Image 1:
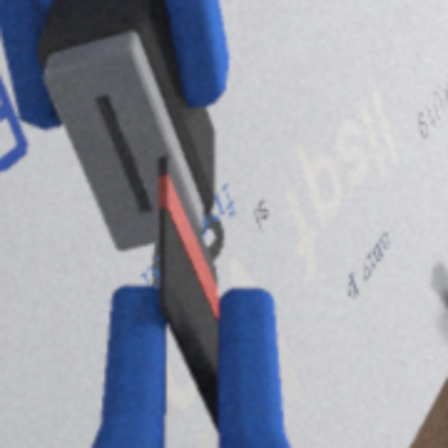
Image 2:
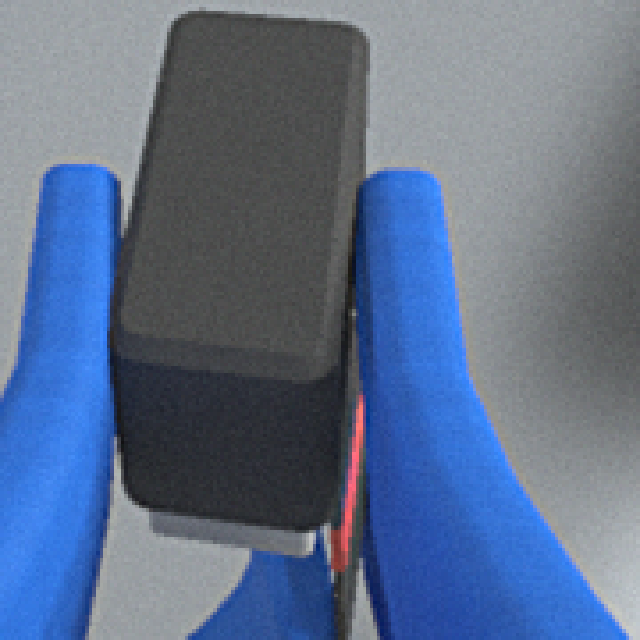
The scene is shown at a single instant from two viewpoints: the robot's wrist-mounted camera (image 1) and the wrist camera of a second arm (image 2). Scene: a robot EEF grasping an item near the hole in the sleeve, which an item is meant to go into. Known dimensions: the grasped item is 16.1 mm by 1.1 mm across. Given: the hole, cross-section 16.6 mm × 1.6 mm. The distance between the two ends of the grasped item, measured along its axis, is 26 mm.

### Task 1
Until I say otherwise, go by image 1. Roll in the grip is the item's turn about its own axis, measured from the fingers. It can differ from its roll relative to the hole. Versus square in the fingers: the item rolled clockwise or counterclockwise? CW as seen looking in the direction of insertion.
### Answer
counterclockwise
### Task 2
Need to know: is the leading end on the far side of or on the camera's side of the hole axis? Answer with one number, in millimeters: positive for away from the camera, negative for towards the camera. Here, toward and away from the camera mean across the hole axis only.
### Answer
+1.5
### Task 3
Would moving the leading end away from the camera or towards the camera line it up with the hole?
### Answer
towards
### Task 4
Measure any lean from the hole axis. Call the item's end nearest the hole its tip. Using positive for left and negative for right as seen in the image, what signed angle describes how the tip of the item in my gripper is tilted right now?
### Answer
2°
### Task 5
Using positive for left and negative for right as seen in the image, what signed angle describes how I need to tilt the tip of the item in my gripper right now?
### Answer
-2°
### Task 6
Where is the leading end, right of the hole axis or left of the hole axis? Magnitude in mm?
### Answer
7.8 mm right
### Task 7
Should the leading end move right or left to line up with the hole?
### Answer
left
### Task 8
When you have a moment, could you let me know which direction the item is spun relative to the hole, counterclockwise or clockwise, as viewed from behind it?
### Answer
Counterclockwise
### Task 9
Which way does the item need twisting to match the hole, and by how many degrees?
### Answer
Clockwise, 2°
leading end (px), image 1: (188, 214)
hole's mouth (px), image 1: (124, 156)
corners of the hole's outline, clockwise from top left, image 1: (94, 99), (107, 96), (153, 211), (141, 214)
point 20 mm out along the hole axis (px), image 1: (112, 259)
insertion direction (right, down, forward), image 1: [0.10, -0.45, 0.88]
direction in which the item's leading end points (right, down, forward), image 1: [0.07, -0.44, 0.89]
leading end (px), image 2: (347, 404)
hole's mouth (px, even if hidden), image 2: (252, 379)
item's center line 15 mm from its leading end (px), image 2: (351, 509)
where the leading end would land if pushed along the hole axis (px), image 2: (348, 339)
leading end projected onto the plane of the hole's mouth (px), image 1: (189, 173)
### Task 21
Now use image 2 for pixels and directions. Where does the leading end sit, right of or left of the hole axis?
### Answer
right
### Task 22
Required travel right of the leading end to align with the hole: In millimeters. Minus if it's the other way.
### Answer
-7.0
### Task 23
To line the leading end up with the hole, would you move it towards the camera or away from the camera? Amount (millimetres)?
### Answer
3.6 mm towards
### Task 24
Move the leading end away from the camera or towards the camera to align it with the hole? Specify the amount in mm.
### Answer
3.6 mm towards
